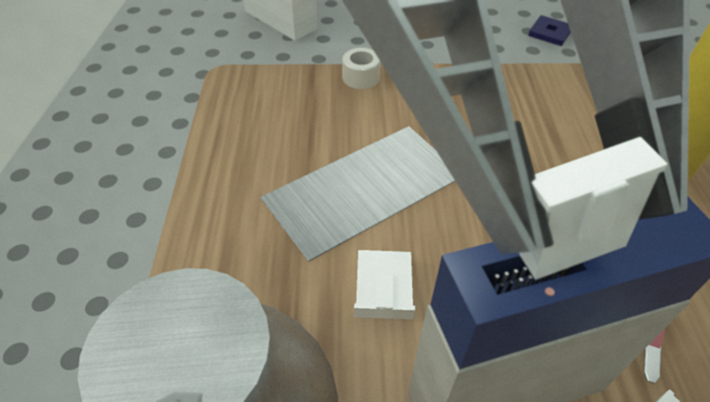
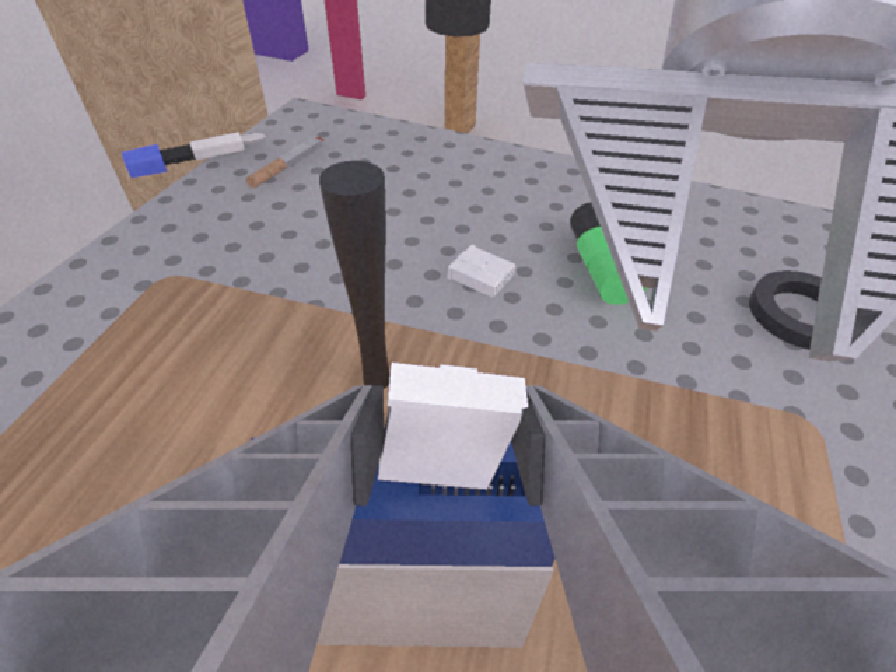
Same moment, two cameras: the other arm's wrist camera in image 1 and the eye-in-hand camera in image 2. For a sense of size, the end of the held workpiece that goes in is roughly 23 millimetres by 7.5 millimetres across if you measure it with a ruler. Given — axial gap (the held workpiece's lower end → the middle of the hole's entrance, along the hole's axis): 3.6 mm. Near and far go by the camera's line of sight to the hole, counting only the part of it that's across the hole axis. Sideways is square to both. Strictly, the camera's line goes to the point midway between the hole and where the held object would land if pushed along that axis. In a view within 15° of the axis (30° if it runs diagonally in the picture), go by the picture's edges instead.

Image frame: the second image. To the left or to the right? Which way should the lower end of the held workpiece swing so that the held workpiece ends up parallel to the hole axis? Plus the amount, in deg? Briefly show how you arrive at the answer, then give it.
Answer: Lower end at (433, 468)
20 mm back along its center line: (450, 416)
If it were straight, that would be at (432, 414)
The difference has a component of 17.7 px to the right
At about 5.32 px/mm, that's 17.7 / 5.32 = 3.3 mm
Its tail end leans asin(3.3 / 20) = 9° that way, so its lower end points to the left
Final answer: Right, 9°
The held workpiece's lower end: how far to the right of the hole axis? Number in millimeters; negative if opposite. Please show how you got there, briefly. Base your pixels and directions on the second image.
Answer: Lower end at (433, 468), hole at (473, 478)
Gap along the axis ≈ 3.6 mm
Pushed straight in, it lands at (433, 477)
Its miss has a component of 40.4 px to the left
Scale that way ≈ 4.57 px/mm
Offset = 40.4 / 4.57 = 8.8 mm
Final answer: -8.8
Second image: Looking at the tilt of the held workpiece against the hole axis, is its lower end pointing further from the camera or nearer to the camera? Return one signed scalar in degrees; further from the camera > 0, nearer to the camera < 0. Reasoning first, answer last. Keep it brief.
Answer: Lower end at (433, 468)
20 mm back along its center line: (450, 416)
If it were straight, that would be at (432, 414)
The difference has a component of 0.2 px nearer to the camera
At about 4.4 px/mm, that's 0.2 / 4.4 = 0.0 mm
Its tail end leans asin(0.0 / 20) = 0° that way
Final answer: 0
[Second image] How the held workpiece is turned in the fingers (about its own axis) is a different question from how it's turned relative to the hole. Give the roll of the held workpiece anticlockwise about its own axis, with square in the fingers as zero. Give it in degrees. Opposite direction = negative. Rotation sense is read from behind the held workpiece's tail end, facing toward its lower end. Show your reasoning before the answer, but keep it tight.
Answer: Across its lower end, its midline runs from (379, 463) to (485, 473)
Square in the fingers, that would run from (379, 463) to (485, 473)
So it's rolled about 0°
Final answer: 0
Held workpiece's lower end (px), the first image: (571, 250)
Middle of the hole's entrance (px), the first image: (534, 267)
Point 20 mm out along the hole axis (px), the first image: (559, 215)
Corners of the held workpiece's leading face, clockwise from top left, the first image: (519, 254), (606, 222), (625, 246), (535, 280)
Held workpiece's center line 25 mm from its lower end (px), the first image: (592, 183)
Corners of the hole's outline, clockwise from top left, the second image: (420, 460), (526, 462), (529, 496), (418, 494)
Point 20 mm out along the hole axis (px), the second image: (478, 426)
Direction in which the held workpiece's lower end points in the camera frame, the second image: [-0.18, 0.67, 0.72]
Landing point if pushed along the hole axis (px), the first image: (566, 259)
